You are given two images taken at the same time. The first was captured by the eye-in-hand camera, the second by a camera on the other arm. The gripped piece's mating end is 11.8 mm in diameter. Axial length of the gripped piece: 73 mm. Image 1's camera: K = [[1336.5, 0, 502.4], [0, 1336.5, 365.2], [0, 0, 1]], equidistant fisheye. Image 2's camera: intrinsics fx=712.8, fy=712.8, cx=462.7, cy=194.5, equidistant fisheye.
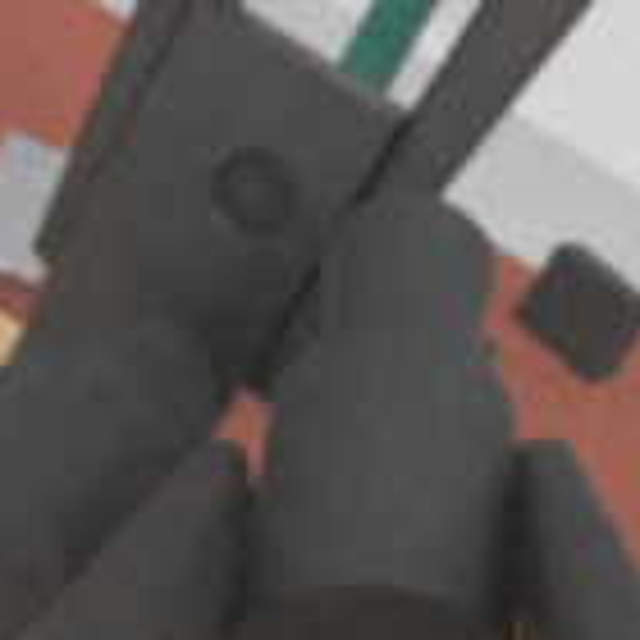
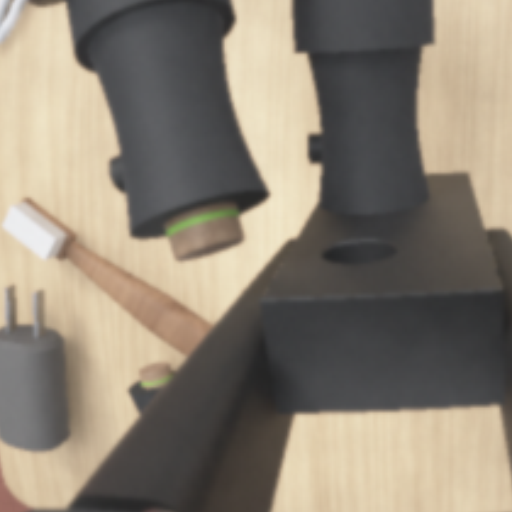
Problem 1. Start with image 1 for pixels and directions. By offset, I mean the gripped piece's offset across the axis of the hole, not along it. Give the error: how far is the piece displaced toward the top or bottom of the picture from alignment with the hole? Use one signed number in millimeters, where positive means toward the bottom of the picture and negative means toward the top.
+6.4 mm
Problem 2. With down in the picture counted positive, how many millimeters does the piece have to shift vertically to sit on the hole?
-6.4 mm
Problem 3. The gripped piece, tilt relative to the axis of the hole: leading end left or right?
Left
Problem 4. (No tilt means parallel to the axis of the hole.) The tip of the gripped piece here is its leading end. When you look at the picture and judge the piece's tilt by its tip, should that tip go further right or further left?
The tip should go further right.
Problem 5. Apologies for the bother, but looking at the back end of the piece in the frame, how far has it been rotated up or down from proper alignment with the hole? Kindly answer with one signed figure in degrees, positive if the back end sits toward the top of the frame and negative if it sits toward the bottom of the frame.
-26°
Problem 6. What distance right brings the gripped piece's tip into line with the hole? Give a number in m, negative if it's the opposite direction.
-0.0225
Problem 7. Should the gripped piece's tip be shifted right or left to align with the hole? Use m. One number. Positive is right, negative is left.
-0.0225
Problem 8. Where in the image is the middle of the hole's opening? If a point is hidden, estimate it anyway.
(253, 193)
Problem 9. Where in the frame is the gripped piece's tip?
(410, 242)
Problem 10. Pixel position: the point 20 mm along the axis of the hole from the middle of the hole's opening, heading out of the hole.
(214, 213)
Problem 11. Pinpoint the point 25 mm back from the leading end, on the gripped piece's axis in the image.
(399, 360)
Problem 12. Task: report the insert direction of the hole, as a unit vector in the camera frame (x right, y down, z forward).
[0.06, -0.24, 0.97]
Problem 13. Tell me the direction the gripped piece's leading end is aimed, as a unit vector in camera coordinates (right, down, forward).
[0.00, -0.64, 0.77]
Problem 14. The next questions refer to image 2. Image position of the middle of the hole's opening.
(359, 251)
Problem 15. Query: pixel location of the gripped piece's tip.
(210, 250)
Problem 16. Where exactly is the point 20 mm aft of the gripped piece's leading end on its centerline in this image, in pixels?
(177, 130)
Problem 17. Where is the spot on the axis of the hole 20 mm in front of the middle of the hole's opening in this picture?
(350, 126)
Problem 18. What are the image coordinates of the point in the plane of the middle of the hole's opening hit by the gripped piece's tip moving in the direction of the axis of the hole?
(213, 270)
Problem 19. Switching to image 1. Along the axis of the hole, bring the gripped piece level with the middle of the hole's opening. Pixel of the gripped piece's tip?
(413, 239)
